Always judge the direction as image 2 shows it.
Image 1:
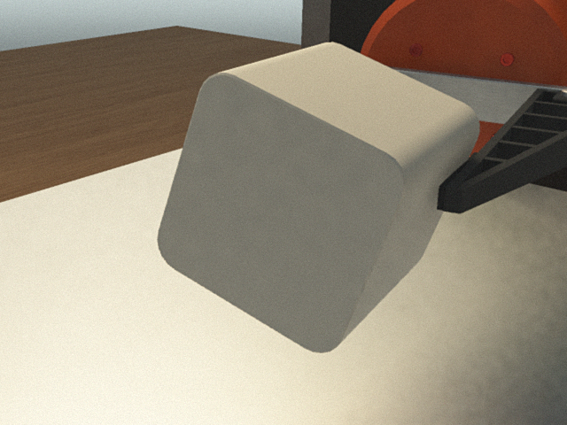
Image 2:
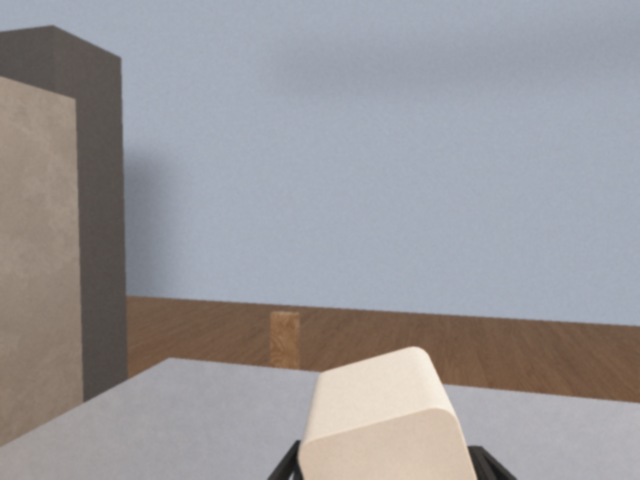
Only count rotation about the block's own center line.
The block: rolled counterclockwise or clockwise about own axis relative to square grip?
Counterclockwise
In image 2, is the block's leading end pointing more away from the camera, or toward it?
Away
